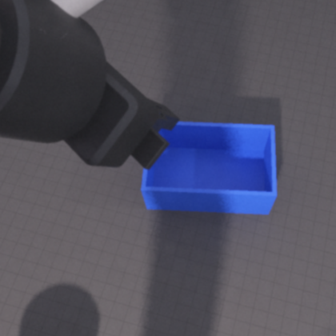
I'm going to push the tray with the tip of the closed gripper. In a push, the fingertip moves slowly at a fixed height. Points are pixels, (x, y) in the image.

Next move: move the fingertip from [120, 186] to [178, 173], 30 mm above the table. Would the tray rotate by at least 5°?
No
